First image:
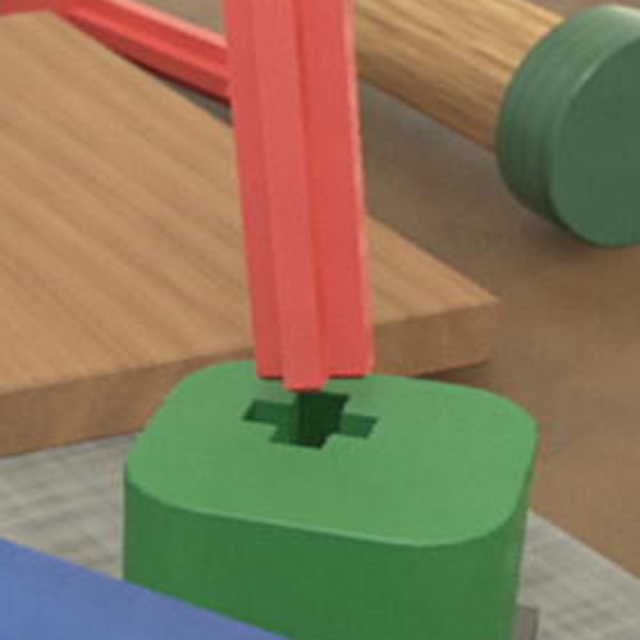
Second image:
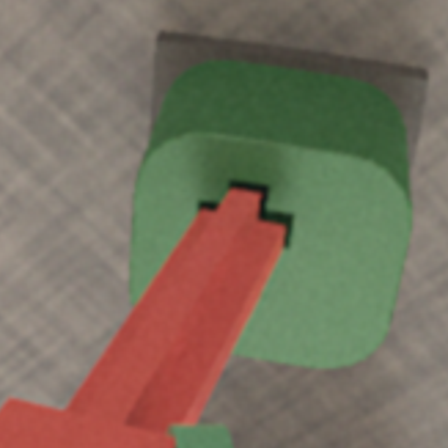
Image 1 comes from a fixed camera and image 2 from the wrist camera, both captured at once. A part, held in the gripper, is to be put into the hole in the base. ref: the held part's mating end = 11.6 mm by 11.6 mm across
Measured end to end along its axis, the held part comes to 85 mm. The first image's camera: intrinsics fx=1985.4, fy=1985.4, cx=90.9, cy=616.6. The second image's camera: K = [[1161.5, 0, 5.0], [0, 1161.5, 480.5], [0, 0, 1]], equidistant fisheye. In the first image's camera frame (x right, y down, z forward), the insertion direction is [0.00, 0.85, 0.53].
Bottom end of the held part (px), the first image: [315, 376]
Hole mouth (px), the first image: [310, 417]
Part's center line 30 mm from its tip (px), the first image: [292, 82]
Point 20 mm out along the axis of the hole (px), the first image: [321, 234]
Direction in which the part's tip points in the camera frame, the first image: [0.12, 0.90, 0.41]
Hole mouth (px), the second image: [244, 224]
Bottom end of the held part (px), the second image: [242, 228]
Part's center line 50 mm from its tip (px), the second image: [123, 430]
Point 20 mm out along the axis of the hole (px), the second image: [229, 304]
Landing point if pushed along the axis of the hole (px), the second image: [245, 214]
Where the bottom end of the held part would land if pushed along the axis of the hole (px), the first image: [313, 410]
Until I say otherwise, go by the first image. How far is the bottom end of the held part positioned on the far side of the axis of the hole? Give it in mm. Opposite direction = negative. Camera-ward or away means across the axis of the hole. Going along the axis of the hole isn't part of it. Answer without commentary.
+1.6
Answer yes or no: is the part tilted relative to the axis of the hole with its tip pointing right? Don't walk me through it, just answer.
Yes
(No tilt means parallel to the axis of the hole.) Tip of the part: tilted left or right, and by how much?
Right by 8°
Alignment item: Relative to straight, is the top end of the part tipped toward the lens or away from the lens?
The top end is tipped 6° away from the lens.
